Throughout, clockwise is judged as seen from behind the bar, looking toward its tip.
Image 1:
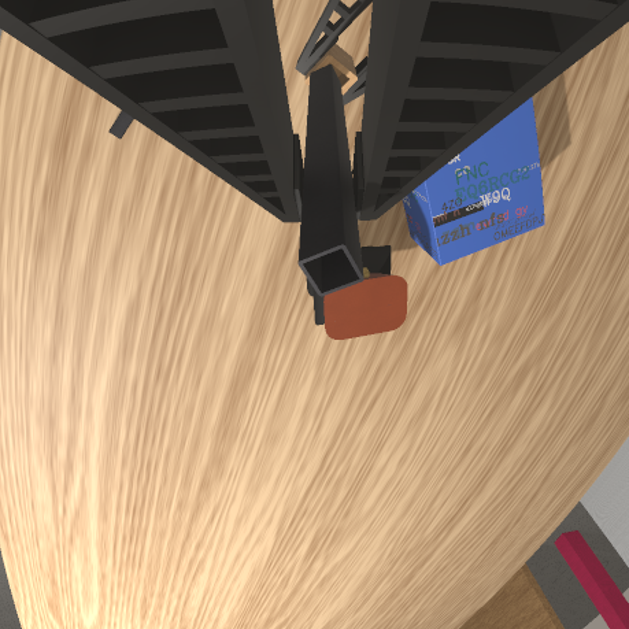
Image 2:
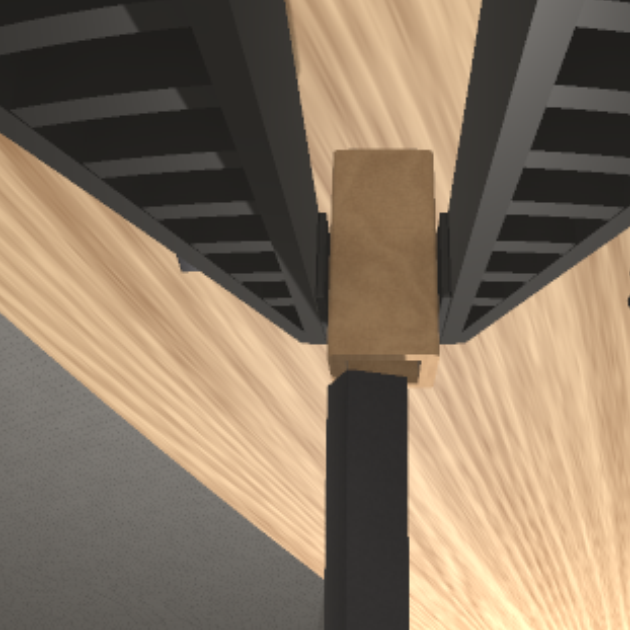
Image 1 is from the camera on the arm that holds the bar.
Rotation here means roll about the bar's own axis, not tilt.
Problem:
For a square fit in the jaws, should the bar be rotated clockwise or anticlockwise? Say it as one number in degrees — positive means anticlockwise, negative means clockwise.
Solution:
-24

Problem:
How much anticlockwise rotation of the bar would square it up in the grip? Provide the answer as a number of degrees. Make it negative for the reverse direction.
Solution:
-24
